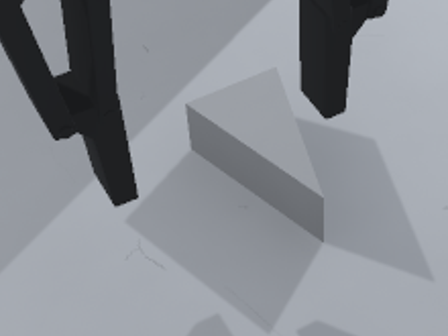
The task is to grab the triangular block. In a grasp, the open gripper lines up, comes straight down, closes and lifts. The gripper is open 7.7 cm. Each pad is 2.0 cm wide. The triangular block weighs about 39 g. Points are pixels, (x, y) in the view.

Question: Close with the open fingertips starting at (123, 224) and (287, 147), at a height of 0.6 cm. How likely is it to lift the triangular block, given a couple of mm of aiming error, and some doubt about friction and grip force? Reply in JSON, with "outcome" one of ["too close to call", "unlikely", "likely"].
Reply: {"outcome": "unlikely"}
